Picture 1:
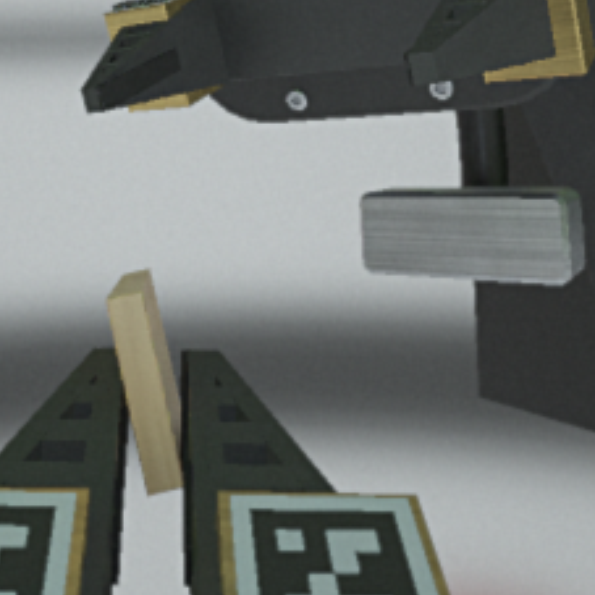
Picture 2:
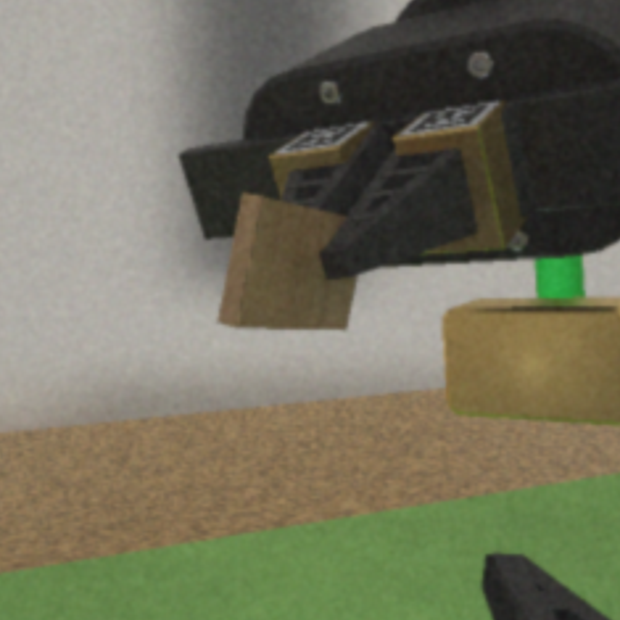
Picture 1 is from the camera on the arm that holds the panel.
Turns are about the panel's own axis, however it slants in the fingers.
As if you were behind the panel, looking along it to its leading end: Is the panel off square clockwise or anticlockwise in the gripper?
anticlockwise

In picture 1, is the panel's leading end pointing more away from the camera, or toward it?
away

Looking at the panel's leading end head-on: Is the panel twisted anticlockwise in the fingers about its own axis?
no

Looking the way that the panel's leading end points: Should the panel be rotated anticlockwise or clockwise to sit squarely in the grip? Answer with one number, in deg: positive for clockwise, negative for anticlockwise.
14.0
